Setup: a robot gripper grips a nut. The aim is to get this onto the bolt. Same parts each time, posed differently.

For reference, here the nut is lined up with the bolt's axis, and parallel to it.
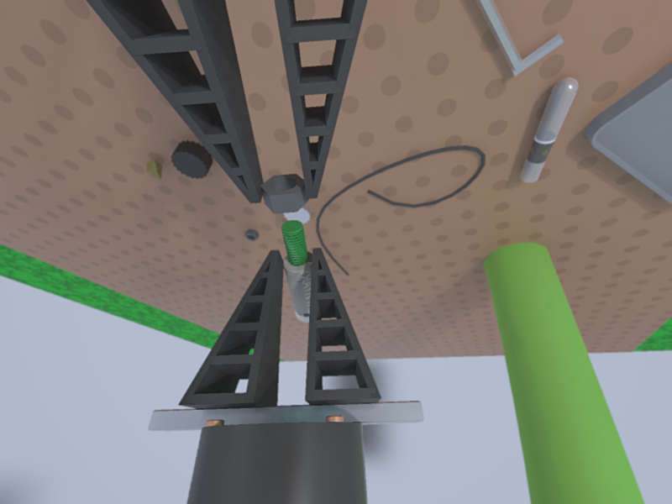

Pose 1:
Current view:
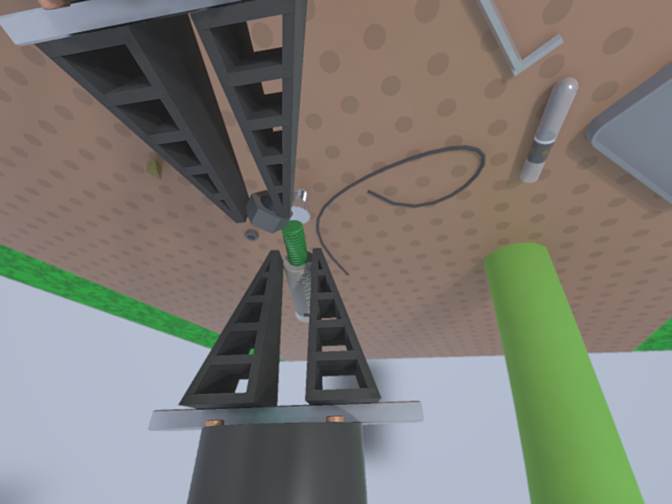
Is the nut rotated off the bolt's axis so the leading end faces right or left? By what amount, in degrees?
Left, 33 deg
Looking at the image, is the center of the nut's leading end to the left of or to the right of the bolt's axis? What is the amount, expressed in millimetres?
Left, 10.5 mm

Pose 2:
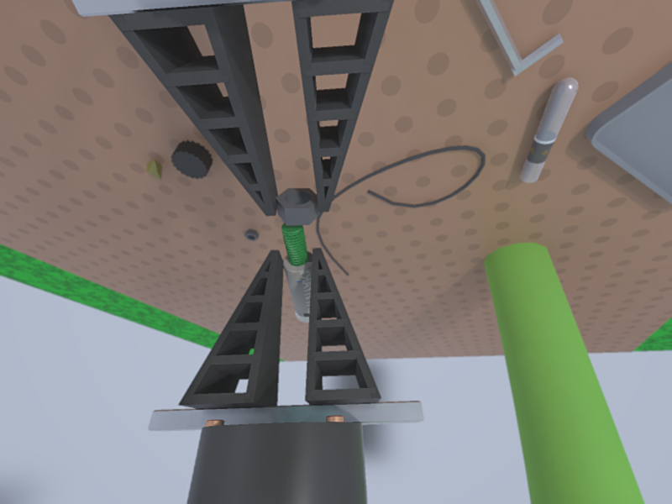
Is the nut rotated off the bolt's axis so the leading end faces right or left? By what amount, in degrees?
Left, 4 deg
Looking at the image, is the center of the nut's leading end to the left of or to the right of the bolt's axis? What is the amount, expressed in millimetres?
Right, 4.0 mm

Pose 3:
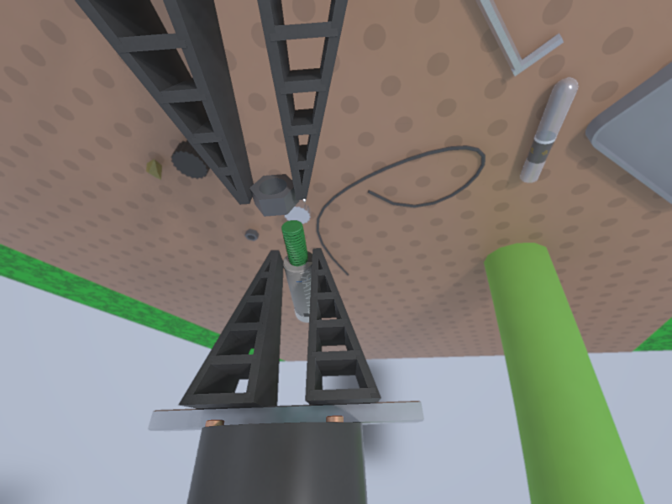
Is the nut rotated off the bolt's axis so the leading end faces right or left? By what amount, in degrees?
Right, 1 deg
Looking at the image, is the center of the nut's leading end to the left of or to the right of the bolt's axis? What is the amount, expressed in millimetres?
Left, 4.0 mm

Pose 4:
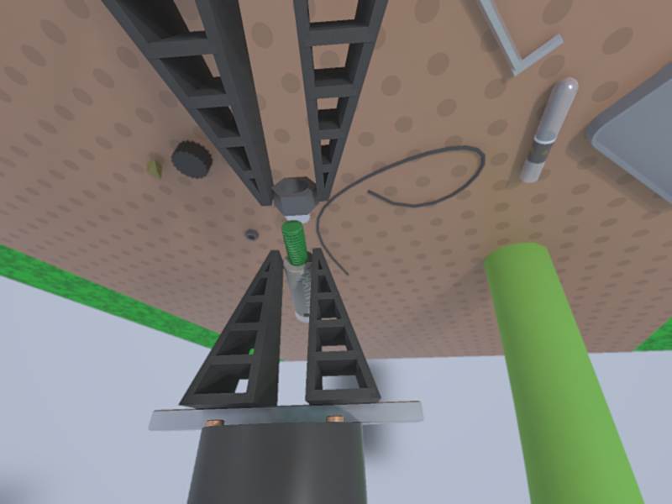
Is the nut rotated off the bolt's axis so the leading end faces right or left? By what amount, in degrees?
Left, 2 deg
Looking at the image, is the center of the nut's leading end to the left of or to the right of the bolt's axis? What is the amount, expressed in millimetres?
Right, 3.8 mm

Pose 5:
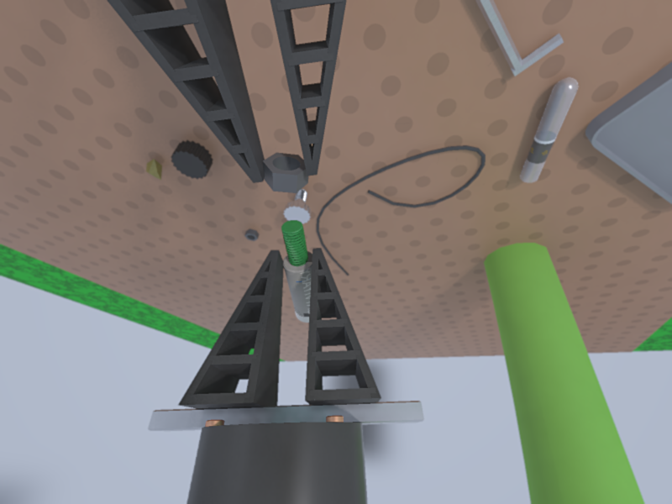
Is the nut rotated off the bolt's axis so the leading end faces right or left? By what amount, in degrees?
Left, 10 deg
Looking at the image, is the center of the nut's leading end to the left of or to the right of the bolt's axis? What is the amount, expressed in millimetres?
Right, 1.2 mm

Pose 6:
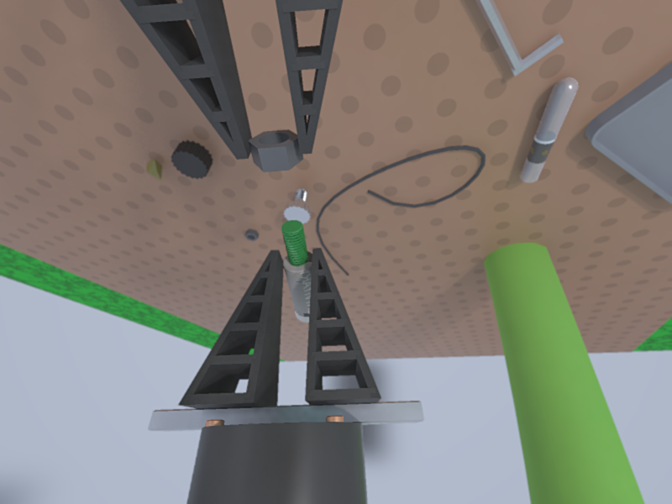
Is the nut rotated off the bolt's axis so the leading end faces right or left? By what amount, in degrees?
0 deg
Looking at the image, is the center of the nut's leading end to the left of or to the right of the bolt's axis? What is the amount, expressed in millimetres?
0.0 mm
